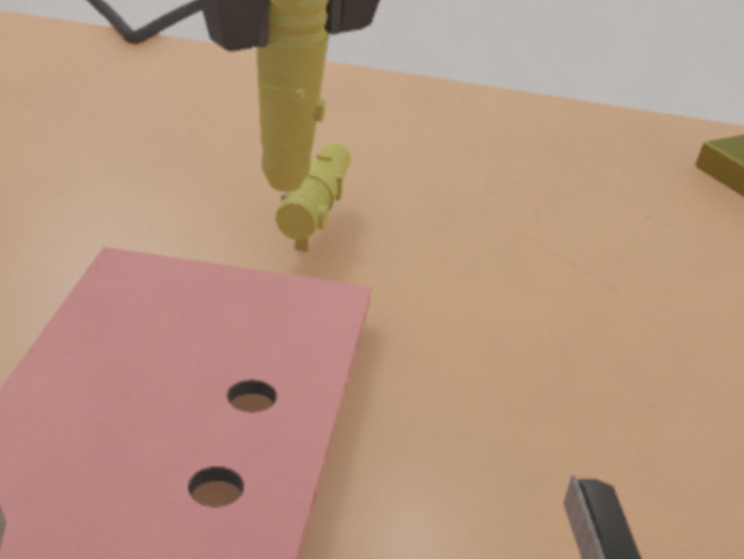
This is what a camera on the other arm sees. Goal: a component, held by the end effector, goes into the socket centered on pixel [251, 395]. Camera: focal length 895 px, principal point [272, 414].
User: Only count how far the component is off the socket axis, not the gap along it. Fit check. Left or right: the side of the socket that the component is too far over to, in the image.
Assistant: Right
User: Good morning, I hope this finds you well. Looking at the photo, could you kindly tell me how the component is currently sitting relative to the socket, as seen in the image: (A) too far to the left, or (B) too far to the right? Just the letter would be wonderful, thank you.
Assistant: B
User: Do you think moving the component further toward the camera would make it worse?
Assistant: No
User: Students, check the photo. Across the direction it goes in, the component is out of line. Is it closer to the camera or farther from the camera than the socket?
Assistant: Farther
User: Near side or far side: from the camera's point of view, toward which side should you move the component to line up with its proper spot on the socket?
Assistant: Near side
